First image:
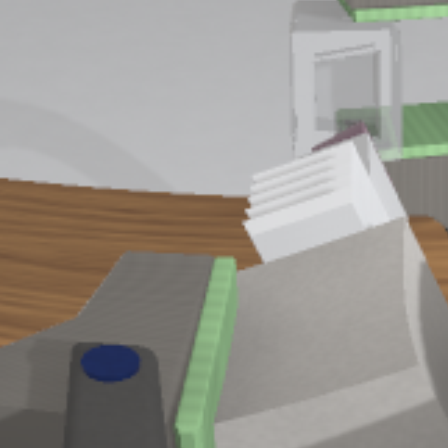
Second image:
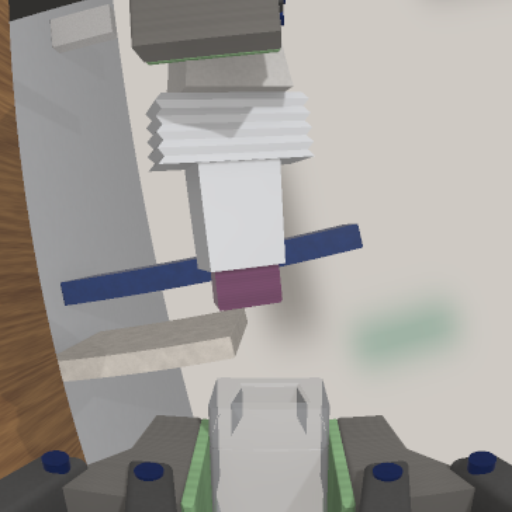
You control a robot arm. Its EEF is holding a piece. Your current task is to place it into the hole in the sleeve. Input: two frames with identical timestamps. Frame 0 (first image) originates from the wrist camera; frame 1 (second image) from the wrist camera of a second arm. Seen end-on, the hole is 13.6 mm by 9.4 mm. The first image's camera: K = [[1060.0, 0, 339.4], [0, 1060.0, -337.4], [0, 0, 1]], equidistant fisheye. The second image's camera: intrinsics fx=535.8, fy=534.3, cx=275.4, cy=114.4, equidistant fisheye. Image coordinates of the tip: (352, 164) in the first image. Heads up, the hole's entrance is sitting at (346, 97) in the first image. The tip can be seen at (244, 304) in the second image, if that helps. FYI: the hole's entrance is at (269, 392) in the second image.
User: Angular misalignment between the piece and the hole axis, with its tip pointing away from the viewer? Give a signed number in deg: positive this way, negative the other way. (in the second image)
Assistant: -2

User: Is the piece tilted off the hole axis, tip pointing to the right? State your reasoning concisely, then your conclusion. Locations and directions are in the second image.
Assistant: Tip at (244, 304)
30 mm back along its center line: (229, 142)
If it were straight, that would be at (244, 141)
The difference has a component of 15.2 px to the left
At about 5.44 px/mm, that's 15.2 / 5.44 = 2.8 mm
Its tail end leans asin(2.8 / 30) = 5° that way, so its tip points to the right
Answer: yes

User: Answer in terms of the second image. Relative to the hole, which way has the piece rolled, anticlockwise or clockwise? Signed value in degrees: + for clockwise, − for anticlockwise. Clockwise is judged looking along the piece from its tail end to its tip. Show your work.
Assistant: Across its tip, its midline runs from (215, 308) to (272, 300)
Matched to the hole, that would run from (214, 306) to (274, 301)
So it's rolled about 22° anticlockwise
Answer: -22

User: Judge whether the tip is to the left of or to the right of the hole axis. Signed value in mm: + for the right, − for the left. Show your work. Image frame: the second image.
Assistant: Tip at (244, 304), hole at (269, 392)
Gap along the axis ≈ 17.6 mm
Pushed straight in, it lands at (245, 392)
Its miss has a component of 23.7 px to the left
Scale that way ≈ 5.37 px/mm
Offset = 23.7 / 5.37 = 4.4 mm
Answer: -4.4
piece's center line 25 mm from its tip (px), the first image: (352, 256)
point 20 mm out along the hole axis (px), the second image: (268, 291)
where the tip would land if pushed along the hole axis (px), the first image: (348, 125)

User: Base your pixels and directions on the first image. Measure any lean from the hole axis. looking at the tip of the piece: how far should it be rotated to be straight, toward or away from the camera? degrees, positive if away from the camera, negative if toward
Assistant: +5°
